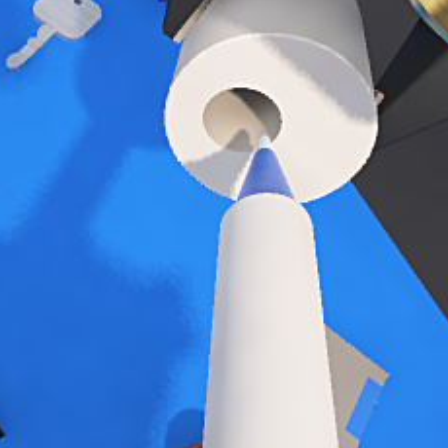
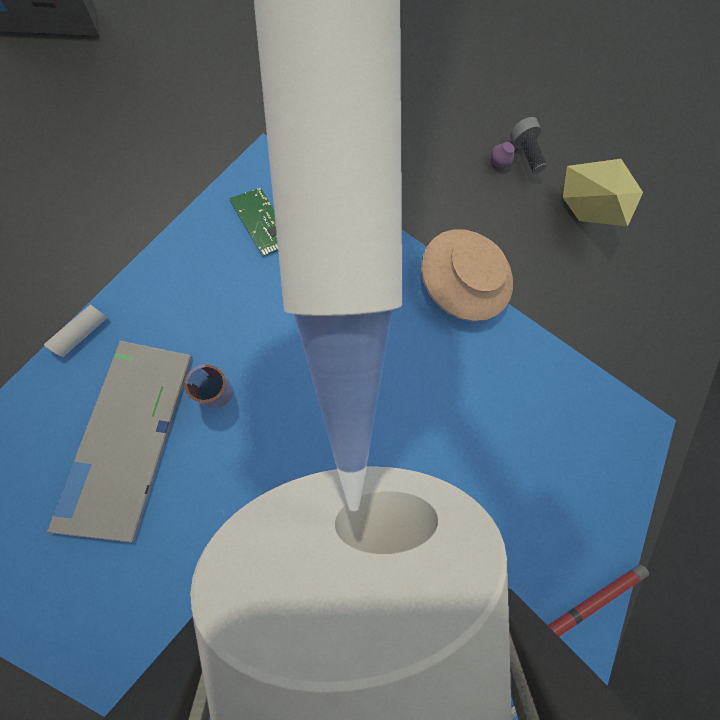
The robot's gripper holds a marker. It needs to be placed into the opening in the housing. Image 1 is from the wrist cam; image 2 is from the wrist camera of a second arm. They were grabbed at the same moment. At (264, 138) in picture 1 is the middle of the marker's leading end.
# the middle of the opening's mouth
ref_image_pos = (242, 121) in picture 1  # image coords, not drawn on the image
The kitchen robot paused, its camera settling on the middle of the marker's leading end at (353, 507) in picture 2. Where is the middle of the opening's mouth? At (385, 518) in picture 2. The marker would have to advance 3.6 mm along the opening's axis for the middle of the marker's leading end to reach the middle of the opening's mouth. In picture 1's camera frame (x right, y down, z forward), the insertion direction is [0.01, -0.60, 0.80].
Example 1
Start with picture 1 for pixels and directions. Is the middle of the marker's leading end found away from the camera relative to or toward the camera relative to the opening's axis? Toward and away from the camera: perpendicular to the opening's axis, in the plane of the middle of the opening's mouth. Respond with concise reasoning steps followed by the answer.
Picture 1: leading end at (264, 138), opening at (242, 121)
Picture 2: leading end at (353, 507), opening at (385, 518)
Let g be the gap along the axis, d the offset away from picture 1's camera, and s the offset to the right in picture 1
s ≈ 5.4 mm
In picture 1 it looks 3.3 mm out along the axis: 0.58 g + 0.81 d - 0.02 s = 3.3
In picture 2 it looks 1.9 mm out along the axis: 0.84 g + 0.43 d - 0.33 s = 1.9
Solving: g = 3.5 mm, d = 1.7 mm
Answer: Away
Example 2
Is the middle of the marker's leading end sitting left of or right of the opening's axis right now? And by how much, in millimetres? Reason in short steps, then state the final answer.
Leading end at (264, 138), opening at (242, 121)
Gap along the axis ≈ 3.6 mm
Pushed straight in, it lands at (265, 129)
Its miss has a component of 23.5 px right
Scale that way ≈ 4.35 px/mm
Offset = 23.5 / 4.35 = 5.4 mm
Answer: Right, 5.4 mm
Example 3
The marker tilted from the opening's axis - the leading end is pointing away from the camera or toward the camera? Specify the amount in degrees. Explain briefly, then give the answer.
Leading end at (264, 138)
50 mm back along its center line: (267, 290)
If it were straight, that would be at (252, 318)
The difference has a component of 25.9 px toward the camera
At about 3.96 px/mm, that's 25.9 / 3.96 = 6.5 mm
Its rear end leans asin(6.5 / 50) = 7° that way, so its leading end points away from the camera
Answer: Away, 7°
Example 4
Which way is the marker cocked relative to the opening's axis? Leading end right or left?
Left
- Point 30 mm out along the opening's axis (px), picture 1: (232, 211)
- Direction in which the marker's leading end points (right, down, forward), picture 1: [-0.04, -0.49, 0.87]
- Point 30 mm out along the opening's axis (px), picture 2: (372, 351)
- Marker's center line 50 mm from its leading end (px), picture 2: (337, 188)
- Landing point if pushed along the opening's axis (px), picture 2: (355, 526)
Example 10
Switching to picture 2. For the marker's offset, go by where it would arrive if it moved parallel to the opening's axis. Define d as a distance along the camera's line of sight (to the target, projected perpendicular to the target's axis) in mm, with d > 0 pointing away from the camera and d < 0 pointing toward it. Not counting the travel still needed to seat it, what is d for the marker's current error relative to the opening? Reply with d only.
-1.7
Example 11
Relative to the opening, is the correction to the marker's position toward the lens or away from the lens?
Away from the lens
